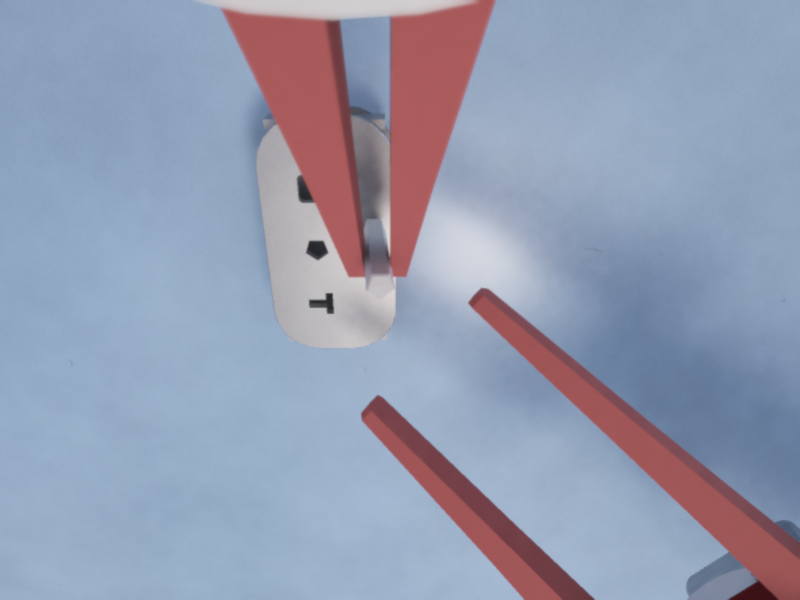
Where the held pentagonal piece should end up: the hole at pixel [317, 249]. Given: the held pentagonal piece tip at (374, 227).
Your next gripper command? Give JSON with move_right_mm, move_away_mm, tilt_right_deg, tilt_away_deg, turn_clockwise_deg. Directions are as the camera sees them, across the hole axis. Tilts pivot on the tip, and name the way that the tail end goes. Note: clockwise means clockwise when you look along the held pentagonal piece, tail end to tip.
{"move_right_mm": -17.0, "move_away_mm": 11.4, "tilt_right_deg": -3, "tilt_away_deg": 3, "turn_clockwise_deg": 0}
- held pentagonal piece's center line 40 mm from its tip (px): (379, 278)
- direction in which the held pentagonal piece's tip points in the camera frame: [-0.08, -0.45, 0.89]
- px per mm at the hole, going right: 3.1
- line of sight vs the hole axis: 25 deg
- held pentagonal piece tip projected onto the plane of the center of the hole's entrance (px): (374, 227)
